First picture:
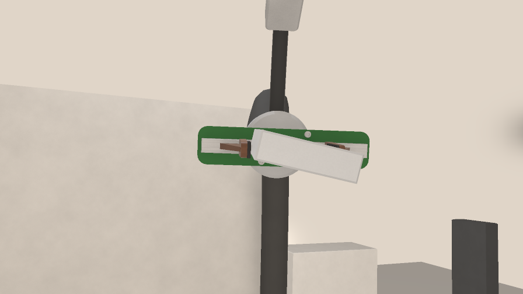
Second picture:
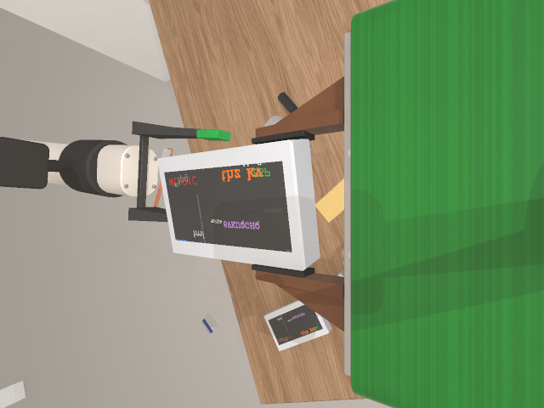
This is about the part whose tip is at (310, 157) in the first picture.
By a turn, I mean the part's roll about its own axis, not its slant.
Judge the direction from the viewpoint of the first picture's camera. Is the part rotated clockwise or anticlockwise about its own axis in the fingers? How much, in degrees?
11° clockwise
